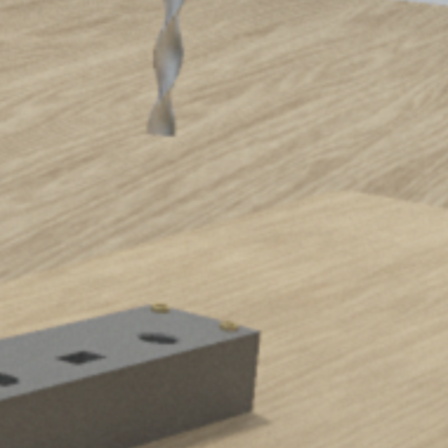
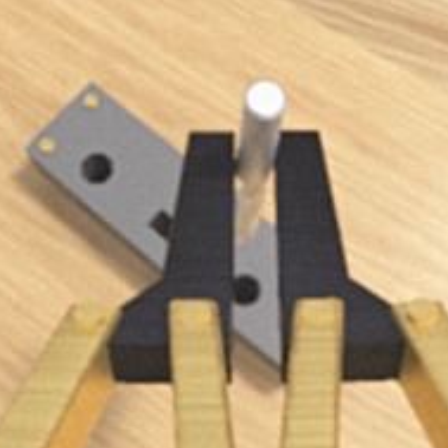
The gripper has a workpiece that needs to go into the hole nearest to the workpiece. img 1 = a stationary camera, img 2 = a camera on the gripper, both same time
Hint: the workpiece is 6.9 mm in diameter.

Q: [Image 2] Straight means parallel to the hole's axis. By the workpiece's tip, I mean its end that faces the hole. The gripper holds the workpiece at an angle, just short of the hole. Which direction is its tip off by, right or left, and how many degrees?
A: Left, 4 degrees
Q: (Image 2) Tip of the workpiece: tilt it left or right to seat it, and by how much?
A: Right by 4°
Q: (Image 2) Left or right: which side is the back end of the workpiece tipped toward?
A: Right
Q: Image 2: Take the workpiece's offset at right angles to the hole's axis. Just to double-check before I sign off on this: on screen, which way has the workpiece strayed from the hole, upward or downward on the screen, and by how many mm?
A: Upward, 4.0 mm
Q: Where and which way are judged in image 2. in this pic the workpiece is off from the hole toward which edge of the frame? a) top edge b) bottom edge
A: a
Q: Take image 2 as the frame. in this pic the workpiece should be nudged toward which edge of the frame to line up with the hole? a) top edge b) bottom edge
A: b
